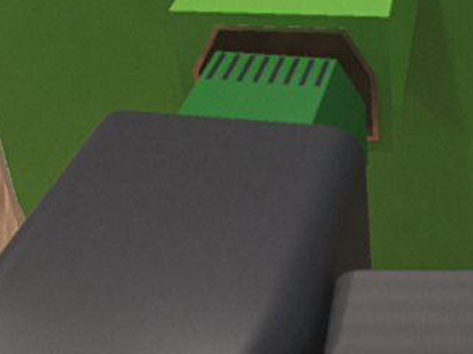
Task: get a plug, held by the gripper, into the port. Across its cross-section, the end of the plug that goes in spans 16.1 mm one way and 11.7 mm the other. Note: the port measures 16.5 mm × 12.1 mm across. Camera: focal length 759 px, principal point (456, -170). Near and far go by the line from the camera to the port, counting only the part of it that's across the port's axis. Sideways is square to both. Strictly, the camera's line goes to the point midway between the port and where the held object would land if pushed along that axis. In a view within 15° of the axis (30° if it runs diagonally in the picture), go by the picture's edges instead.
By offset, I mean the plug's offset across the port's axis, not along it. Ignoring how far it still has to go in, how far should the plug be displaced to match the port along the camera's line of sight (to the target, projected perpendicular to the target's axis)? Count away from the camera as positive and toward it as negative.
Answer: -1.1 mm
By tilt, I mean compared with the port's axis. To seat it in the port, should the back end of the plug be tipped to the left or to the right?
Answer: right
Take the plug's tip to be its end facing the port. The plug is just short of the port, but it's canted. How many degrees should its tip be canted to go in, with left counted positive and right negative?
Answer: +3°
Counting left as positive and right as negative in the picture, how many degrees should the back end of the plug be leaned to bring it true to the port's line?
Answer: -3°
